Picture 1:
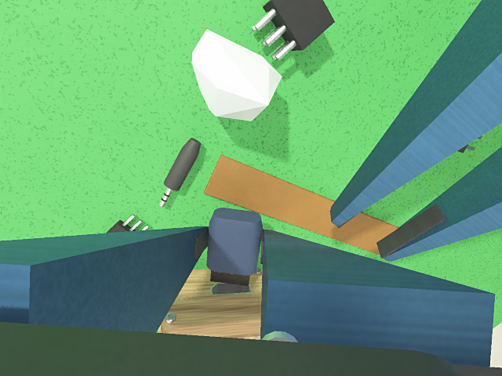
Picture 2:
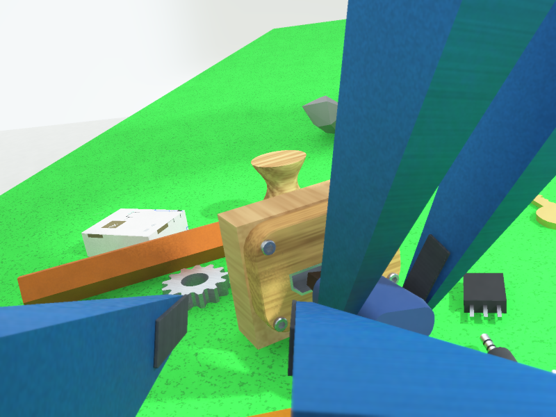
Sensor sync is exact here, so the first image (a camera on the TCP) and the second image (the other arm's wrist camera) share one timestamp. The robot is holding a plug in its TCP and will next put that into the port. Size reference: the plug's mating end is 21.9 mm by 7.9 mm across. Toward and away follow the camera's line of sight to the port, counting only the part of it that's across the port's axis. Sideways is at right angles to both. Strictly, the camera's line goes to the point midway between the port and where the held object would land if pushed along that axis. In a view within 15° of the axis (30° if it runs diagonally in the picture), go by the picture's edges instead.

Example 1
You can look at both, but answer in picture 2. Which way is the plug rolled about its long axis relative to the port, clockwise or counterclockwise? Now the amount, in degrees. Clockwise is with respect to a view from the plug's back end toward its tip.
clockwise, 14.3 deg
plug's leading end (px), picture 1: [230, 279]
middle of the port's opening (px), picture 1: [231, 288]
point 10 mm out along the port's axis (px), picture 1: [232, 274]
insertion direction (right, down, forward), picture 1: [-0.11, 0.91, 0.39]
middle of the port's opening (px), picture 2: [318, 276]
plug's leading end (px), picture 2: [332, 279]
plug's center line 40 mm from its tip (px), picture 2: [398, 324]
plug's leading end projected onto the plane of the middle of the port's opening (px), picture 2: [321, 272]
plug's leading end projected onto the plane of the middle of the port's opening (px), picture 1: [229, 289]
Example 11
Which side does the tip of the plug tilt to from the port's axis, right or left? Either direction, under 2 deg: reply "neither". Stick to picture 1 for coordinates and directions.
neither
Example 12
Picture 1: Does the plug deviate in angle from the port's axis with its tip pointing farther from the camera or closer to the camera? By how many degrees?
closer, 0.1 deg
